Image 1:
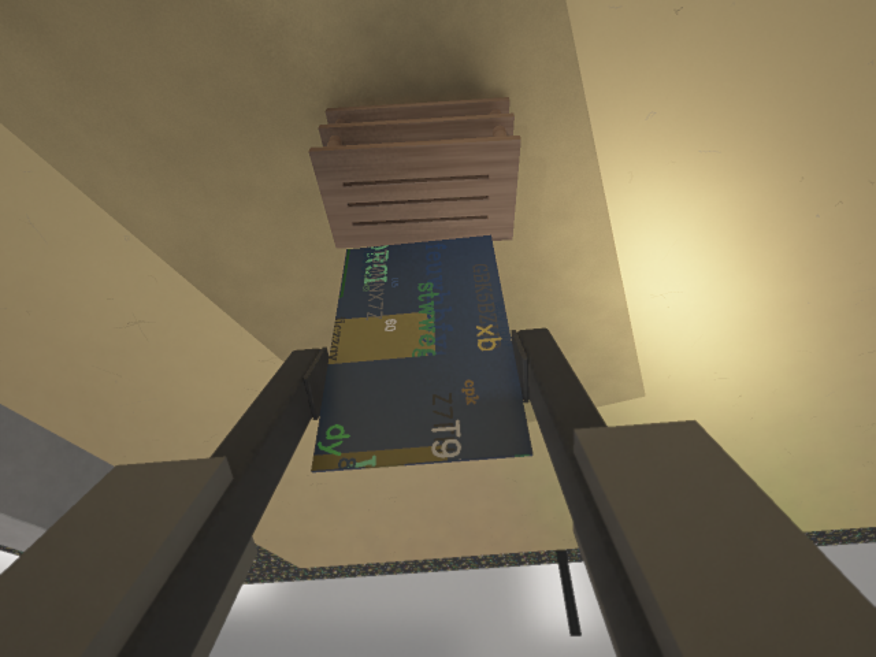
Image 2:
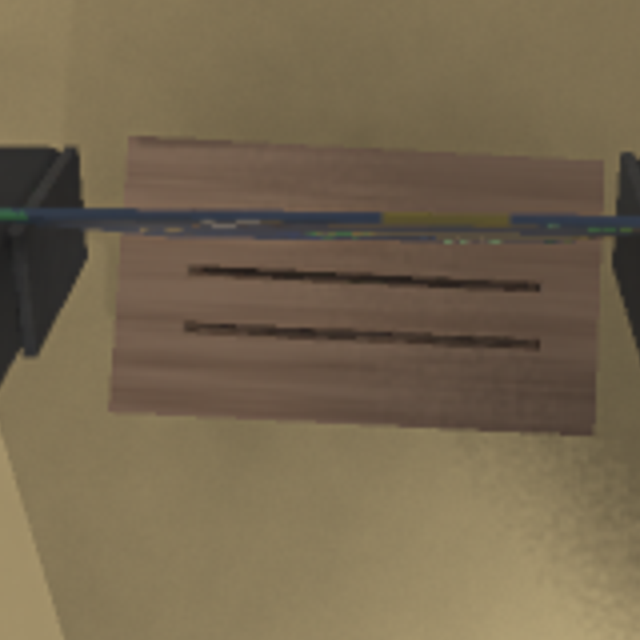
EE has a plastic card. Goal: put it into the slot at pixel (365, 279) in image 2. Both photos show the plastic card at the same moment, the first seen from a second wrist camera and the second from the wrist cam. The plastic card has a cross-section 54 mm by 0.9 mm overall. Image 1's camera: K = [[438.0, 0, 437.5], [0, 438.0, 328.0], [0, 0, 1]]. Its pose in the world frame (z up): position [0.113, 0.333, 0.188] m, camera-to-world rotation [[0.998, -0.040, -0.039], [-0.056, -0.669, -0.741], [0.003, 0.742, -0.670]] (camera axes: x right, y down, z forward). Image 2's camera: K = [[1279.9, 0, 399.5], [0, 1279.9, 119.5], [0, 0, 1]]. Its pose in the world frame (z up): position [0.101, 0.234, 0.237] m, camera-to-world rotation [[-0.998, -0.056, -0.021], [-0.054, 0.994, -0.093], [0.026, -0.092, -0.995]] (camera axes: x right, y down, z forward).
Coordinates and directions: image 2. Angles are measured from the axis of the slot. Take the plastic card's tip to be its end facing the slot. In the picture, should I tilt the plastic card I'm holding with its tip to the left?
Yes

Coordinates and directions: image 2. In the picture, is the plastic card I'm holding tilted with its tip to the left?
No

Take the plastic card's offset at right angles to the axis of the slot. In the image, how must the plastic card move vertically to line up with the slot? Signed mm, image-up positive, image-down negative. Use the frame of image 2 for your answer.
-6.4 mm

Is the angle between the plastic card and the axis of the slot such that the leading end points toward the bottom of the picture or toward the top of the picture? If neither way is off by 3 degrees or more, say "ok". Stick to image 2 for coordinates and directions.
ok

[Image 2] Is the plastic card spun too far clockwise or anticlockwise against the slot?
anticlockwise

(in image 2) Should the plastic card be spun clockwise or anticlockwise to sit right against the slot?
clockwise

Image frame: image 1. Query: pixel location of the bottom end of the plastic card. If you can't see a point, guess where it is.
(418, 242)

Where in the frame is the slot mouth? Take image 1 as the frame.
(417, 201)

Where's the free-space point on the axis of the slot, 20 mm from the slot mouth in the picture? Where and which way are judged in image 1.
(415, 232)

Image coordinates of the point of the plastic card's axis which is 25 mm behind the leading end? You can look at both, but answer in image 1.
(418, 289)

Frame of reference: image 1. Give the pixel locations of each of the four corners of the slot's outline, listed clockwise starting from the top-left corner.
(349, 203), (485, 196), (485, 199), (350, 206)

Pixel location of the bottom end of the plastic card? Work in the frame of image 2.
(365, 237)

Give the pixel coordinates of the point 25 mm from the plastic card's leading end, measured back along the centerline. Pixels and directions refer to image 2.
(359, 233)

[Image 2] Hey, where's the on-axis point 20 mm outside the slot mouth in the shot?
(365, 283)

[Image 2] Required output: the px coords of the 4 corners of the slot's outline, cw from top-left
(195, 265), (535, 283), (534, 292), (194, 275)

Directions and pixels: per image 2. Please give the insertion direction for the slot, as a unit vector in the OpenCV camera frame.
[-0.03, 0.09, 1.00]

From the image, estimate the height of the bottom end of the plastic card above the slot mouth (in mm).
17.4

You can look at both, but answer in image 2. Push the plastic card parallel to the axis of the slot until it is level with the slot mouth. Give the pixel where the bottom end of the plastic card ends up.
(365, 237)

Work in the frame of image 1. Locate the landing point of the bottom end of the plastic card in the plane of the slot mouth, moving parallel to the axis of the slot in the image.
(419, 216)
